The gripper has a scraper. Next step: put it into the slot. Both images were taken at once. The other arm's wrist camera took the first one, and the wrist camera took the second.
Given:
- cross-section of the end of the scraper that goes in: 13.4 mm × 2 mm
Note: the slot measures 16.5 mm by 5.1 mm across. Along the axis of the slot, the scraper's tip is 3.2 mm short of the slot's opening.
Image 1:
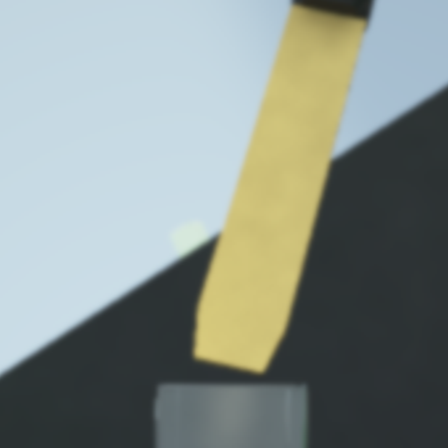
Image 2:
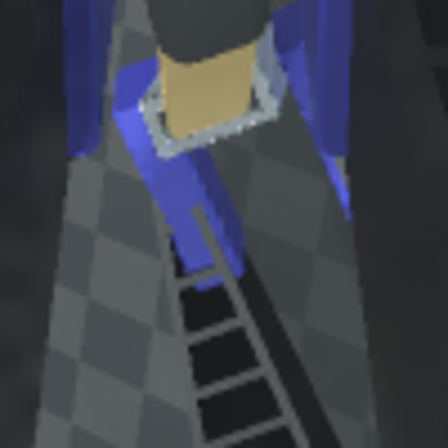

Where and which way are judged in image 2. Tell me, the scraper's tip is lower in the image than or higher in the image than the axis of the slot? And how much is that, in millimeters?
1.9 mm lower
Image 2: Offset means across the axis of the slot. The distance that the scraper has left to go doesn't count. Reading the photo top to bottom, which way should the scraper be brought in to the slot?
Toward the top
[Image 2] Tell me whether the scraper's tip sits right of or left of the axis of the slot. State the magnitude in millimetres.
0.1 mm right
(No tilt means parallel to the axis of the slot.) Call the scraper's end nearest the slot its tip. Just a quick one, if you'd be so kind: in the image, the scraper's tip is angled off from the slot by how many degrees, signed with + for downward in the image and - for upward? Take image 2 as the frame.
+24°
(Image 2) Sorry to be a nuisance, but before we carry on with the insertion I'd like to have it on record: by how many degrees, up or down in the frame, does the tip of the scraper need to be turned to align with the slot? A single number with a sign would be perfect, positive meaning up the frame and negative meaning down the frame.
+24°
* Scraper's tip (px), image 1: [228, 365]
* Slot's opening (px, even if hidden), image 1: [232, 389]
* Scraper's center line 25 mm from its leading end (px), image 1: [267, 230]
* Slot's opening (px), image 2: [208, 109]
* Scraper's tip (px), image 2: [207, 125]
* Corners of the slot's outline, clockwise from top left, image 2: [157, 112], [249, 77], [260, 106], [168, 141]
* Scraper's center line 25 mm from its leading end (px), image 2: [207, 94]
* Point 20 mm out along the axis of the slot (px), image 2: [195, 139]
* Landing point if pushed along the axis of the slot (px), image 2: [209, 121]
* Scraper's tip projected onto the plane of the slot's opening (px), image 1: [228, 387]
